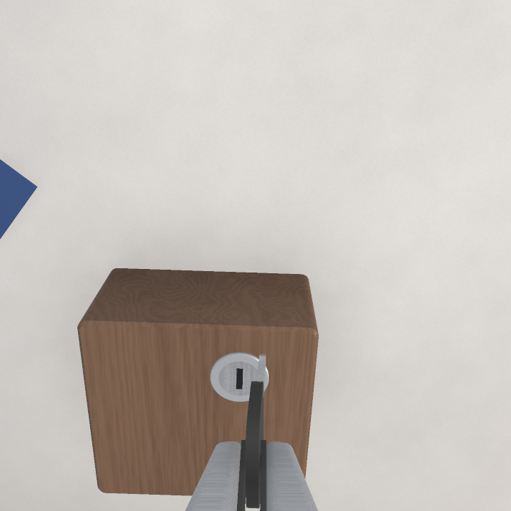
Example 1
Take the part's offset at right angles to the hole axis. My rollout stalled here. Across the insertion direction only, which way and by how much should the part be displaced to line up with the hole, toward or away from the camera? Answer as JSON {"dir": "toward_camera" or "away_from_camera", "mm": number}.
{"dir": "away_from_camera", "mm": 14.1}
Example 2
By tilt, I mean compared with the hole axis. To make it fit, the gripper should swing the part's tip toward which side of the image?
Left
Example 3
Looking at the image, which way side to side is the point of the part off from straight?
Right
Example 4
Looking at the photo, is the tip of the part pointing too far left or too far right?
It's pointing too far right.
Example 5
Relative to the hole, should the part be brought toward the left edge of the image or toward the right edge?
It should be brought toward the left edge.
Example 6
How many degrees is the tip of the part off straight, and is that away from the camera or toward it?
3°, away from the camera
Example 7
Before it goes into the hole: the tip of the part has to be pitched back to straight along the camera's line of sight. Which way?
Toward the lens
